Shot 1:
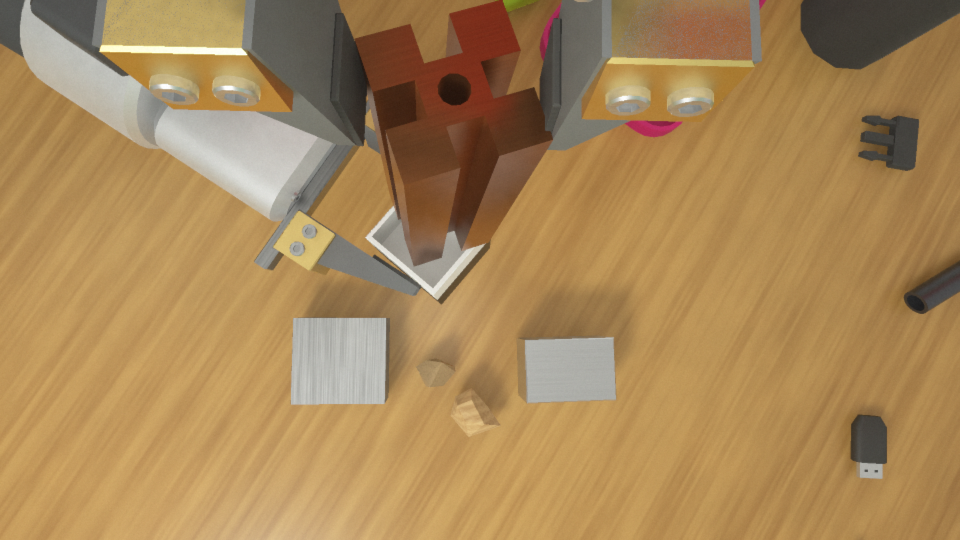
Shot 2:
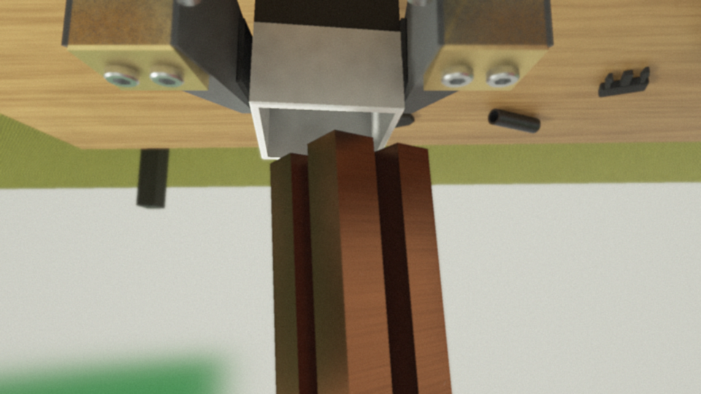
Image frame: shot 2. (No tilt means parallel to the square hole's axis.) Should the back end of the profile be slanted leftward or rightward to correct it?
It should be slanted leftward.
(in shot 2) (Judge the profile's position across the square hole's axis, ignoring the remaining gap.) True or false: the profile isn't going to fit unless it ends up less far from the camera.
True
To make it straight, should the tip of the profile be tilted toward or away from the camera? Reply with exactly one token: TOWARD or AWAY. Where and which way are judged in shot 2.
AWAY
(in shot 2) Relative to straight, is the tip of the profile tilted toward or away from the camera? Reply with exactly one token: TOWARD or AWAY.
TOWARD
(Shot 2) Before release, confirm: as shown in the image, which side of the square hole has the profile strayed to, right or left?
Right
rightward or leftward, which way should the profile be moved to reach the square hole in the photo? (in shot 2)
leftward
